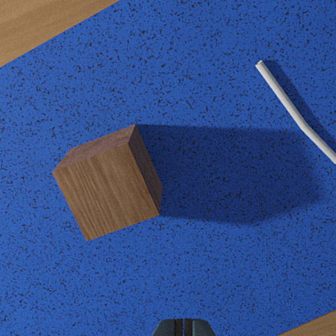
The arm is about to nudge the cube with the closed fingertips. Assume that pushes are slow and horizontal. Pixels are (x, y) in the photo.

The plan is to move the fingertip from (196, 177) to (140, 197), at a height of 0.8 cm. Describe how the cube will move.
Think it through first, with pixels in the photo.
In the photo, it goes mostly left.
The center of mass is at (112, 180). Projected to the push's height, it's at (115, 171).
The push's line passes below the center of mass.
Pushing left, below the center of mass, turns it clockwise.
Answer: It slides, and turns clockwise by about 40° (seen from above).
